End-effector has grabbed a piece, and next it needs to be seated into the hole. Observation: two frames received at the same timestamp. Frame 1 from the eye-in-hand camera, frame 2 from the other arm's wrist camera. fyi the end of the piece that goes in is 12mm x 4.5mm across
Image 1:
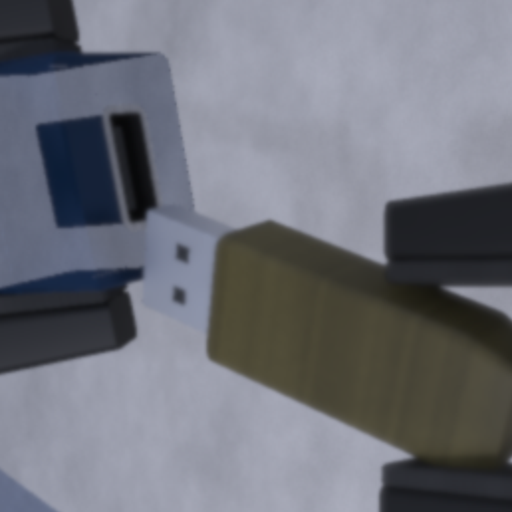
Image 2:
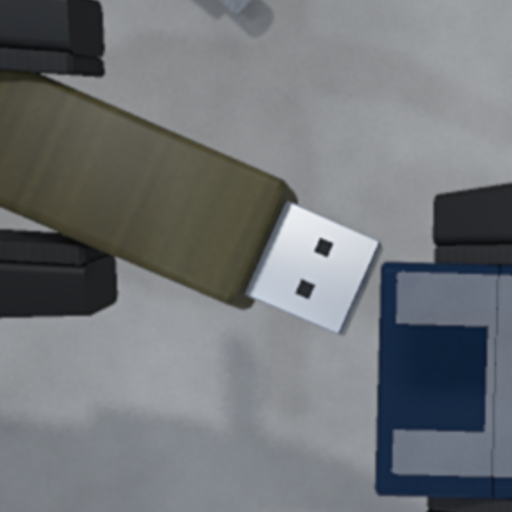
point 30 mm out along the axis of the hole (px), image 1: [346, 144]
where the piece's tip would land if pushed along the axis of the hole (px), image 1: [138, 254]
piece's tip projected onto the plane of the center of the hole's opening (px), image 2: [387, 291]
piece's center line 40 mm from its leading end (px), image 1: [448, 380]
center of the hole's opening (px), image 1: [134, 167]
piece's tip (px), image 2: [362, 290]
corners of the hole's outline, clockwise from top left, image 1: [107, 113], [140, 111], [159, 218], [128, 224]
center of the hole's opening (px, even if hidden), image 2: [387, 375]
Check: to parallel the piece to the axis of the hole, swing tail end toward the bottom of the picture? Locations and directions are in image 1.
no
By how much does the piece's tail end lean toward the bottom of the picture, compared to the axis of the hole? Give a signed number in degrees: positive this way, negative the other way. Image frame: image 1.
22
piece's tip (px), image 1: [157, 253]
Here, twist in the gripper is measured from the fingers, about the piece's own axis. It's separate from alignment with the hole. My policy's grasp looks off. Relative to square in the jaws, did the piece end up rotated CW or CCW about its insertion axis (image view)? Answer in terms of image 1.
CCW
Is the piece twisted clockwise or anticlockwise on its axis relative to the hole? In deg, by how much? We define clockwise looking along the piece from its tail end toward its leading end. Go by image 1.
anticlockwise, 4 degrees
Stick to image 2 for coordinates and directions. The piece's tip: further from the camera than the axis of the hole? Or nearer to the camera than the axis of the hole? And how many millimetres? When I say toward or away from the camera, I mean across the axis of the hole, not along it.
nearer, 2.0 mm
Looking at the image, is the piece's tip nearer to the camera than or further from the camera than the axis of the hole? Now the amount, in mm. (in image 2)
nearer, 2.0 mm
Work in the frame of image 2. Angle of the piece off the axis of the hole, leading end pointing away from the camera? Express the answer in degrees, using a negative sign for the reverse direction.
1
